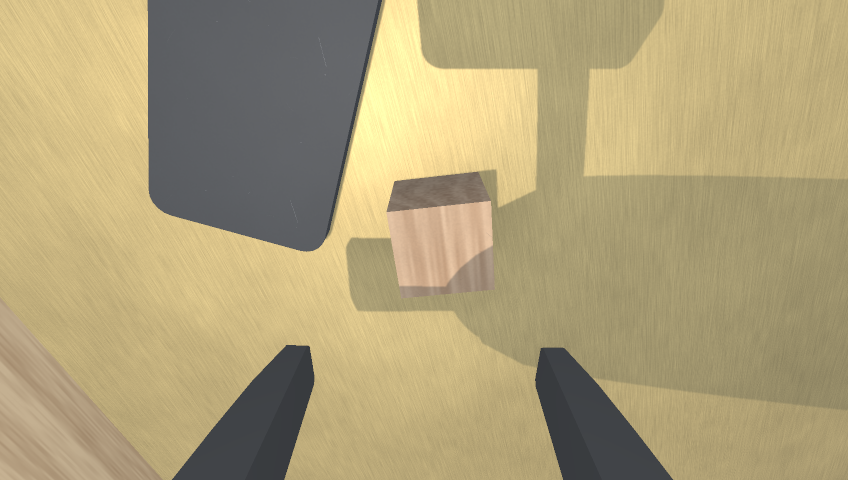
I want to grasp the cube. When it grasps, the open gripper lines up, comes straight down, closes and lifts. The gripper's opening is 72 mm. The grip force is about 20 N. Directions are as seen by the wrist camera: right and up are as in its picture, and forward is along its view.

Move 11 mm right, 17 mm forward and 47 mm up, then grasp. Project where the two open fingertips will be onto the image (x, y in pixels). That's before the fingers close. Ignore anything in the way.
(356, 218) and (553, 219)

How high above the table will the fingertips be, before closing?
23 mm

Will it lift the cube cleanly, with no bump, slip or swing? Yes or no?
Yes
